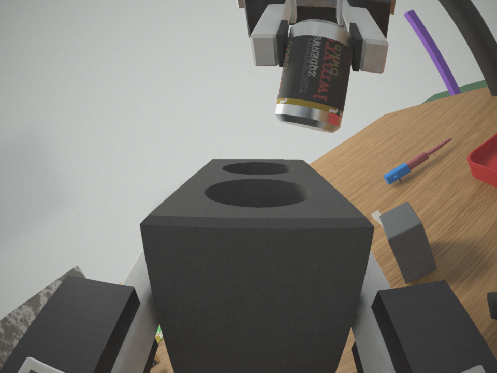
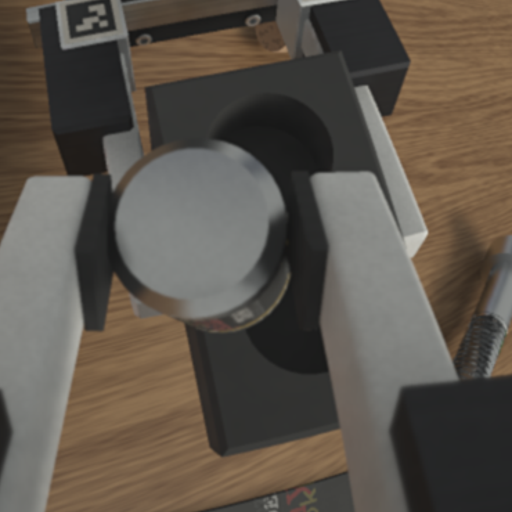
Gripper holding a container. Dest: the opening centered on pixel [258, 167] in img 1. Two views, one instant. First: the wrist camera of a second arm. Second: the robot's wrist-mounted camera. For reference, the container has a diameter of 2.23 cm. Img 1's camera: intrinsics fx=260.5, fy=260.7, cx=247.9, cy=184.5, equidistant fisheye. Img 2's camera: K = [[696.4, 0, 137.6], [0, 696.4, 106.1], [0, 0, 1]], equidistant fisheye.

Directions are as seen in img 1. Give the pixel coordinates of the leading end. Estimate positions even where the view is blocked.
(306, 126)

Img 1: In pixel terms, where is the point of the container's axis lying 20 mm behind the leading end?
(316, 69)

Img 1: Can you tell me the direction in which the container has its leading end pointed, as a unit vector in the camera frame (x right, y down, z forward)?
[-0.18, 0.96, 0.21]

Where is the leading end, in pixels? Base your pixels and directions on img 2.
(223, 266)

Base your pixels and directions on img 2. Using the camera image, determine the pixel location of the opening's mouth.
(310, 305)

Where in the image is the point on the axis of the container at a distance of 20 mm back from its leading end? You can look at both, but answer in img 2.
(207, 244)

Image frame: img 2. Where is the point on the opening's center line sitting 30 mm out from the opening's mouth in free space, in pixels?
(346, 269)

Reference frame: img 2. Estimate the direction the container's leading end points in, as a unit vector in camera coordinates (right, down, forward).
[0.23, 0.37, 0.90]

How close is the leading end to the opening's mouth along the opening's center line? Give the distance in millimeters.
15.4 mm

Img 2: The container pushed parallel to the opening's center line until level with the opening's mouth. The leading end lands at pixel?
(218, 284)

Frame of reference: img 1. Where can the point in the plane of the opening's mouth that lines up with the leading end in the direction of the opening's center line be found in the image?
(304, 172)

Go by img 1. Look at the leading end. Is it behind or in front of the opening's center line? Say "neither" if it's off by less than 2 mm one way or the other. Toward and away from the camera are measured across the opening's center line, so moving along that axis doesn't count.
In front

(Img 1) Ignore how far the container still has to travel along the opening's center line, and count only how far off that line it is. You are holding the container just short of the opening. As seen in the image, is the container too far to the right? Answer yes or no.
Yes

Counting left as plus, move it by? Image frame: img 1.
16.6 mm

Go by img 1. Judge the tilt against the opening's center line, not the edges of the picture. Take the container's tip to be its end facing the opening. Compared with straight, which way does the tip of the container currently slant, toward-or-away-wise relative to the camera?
Toward the camera

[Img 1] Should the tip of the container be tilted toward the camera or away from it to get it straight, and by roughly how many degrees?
Away from the camera, 3.0°

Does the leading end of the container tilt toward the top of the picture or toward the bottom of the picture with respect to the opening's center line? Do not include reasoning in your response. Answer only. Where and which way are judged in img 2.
Up

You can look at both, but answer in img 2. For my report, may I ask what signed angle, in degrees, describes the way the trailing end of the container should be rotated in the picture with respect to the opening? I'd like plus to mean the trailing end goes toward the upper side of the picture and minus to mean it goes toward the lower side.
+3.8°
